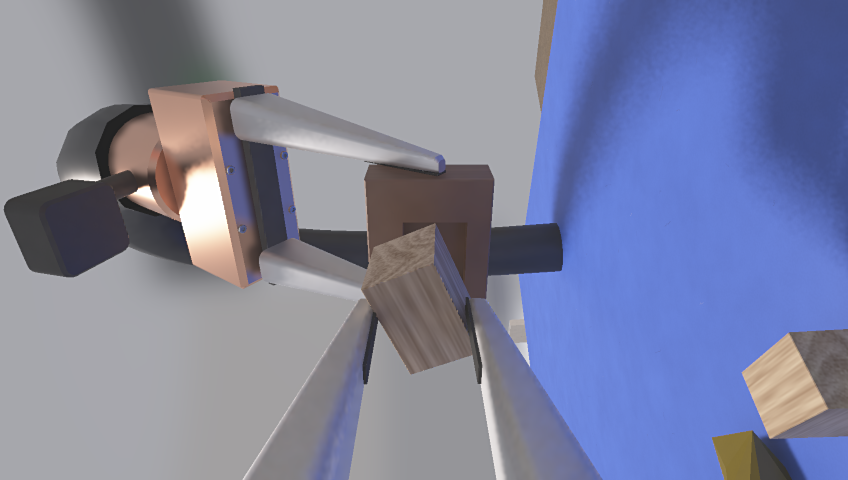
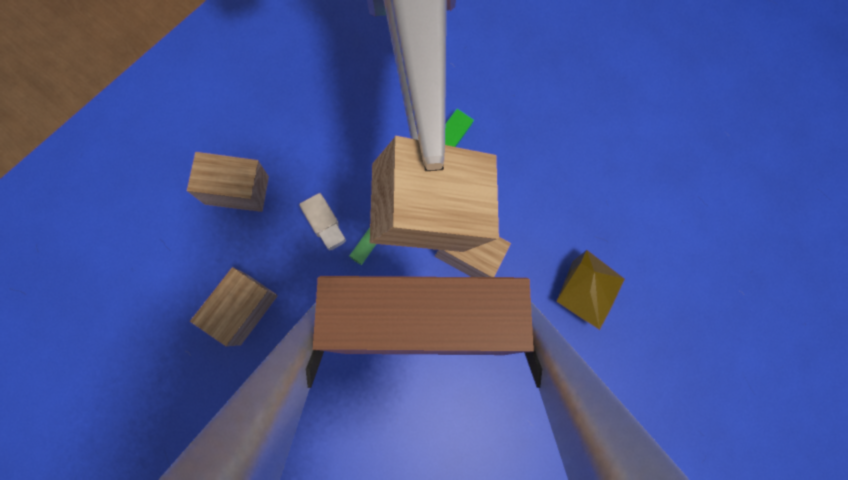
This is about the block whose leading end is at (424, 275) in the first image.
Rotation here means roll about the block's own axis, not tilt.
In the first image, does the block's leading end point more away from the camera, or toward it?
Away
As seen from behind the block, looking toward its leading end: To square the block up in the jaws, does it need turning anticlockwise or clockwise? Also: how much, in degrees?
Clockwise, 24 deg
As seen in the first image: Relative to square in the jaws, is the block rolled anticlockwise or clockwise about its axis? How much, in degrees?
Anticlockwise, 24 deg
